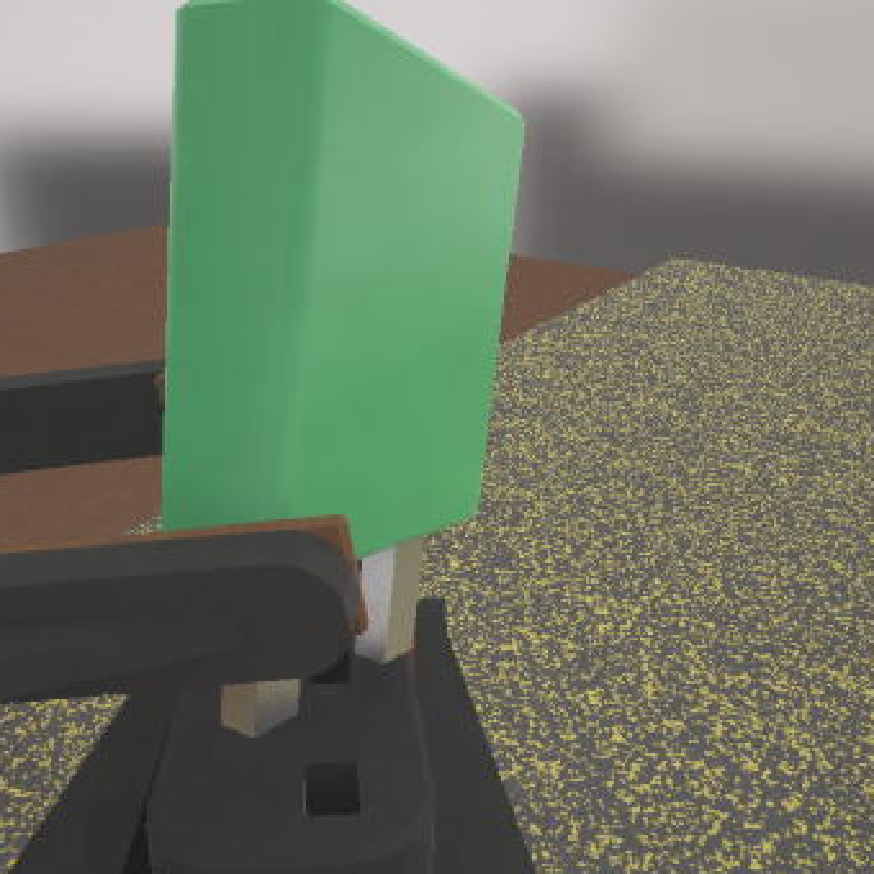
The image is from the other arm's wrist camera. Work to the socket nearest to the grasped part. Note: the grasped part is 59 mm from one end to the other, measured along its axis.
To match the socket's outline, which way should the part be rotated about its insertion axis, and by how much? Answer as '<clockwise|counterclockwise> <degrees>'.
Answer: counterclockwise 36.1
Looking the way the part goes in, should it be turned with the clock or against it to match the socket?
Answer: Against it
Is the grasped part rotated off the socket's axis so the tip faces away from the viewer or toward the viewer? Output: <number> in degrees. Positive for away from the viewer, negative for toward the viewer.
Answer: -7.0
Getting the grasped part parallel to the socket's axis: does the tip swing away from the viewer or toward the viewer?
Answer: Away
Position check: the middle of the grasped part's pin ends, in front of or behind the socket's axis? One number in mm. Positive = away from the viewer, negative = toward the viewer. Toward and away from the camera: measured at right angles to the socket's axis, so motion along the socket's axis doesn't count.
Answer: -0.2
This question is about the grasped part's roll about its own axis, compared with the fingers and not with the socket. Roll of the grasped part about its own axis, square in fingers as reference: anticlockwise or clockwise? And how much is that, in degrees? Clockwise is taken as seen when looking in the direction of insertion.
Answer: Clockwise, 27.9°
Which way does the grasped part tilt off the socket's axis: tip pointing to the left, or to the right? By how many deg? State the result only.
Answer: Left, 6.0°
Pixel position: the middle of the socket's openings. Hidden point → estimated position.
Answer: [330, 720]
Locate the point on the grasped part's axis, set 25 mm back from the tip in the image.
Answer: [347, 450]
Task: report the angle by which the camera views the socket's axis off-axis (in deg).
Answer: 55.2°
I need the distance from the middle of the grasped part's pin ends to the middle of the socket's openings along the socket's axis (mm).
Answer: 4.5 mm
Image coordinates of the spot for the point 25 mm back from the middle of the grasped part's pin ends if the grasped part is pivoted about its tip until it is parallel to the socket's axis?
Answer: [320, 457]
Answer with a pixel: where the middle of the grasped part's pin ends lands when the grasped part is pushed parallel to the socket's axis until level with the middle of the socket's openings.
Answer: [329, 721]
